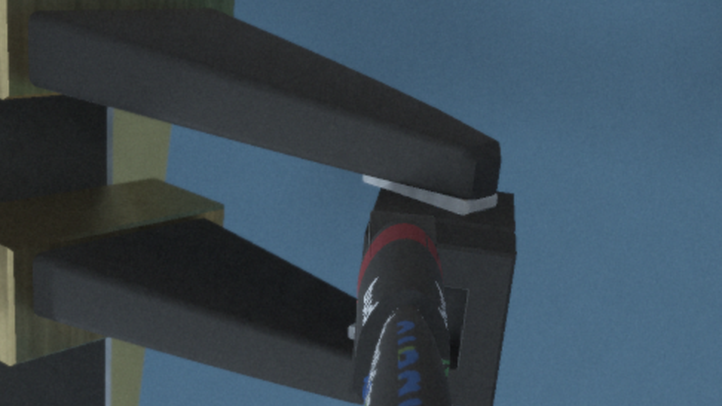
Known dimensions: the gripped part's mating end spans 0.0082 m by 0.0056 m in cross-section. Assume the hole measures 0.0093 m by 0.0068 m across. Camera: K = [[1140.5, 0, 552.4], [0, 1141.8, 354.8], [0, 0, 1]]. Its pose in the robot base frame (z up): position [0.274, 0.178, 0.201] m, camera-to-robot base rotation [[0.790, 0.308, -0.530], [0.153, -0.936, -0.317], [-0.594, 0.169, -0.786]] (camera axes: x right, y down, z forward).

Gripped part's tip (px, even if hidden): (398, 252)
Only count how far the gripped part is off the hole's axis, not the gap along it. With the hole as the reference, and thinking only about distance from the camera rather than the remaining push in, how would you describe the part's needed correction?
Further from the camera
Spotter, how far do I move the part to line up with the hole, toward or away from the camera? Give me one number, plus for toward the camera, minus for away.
-12.1 mm
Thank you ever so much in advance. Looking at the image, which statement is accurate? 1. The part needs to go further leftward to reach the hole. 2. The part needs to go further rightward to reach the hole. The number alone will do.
2
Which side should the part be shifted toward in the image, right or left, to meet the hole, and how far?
Right, 4.4 mm
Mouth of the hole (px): (430, 326)
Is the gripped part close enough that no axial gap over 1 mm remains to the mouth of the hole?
No
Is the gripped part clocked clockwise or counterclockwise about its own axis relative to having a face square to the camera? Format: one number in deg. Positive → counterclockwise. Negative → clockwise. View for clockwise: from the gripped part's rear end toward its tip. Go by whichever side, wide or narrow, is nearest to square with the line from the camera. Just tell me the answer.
-6
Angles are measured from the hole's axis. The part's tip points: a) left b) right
a
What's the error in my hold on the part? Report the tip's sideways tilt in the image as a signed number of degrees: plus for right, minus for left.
-7°
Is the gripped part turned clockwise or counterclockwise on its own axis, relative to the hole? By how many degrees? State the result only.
Counterclockwise, 1°
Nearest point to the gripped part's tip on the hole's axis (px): (423, 379)
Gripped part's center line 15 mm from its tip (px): (401, 335)
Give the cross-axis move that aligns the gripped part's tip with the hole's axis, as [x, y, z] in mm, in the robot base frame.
[2.2, -12.3, -3.0]
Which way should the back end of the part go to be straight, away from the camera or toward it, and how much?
Toward the camera, 7 degrees.
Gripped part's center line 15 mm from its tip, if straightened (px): (383, 312)
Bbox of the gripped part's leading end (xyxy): [366, 210, 432, 292]
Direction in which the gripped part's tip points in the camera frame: [-0.13, -0.52, 0.85]
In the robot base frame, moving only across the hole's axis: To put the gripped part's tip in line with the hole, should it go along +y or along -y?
-y
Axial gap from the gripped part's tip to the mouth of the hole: 1.35 cm
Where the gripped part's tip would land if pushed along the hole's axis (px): (409, 210)
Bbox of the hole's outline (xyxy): [394, 281, 467, 370]
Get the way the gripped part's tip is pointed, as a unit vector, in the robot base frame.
[-0.71, 0.20, -0.68]
